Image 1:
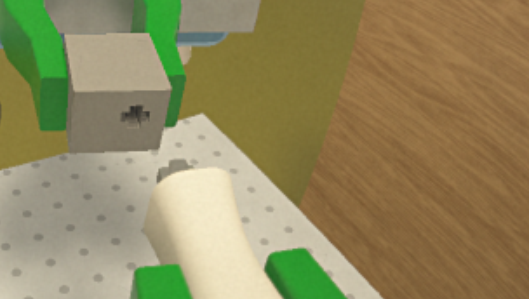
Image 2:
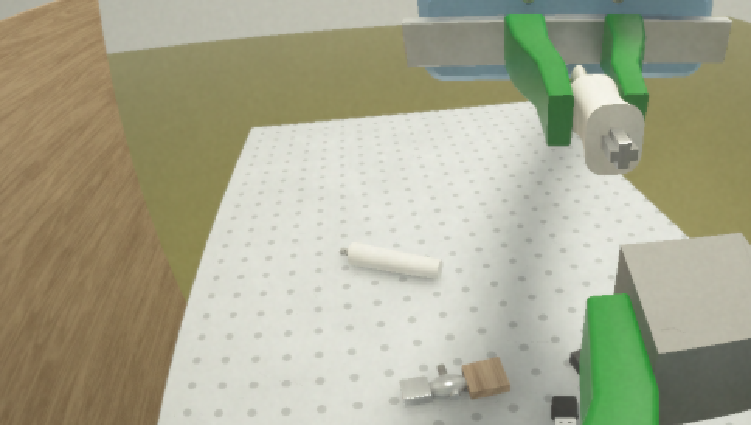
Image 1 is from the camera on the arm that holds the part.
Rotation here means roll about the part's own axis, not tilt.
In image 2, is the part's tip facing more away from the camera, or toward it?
Toward
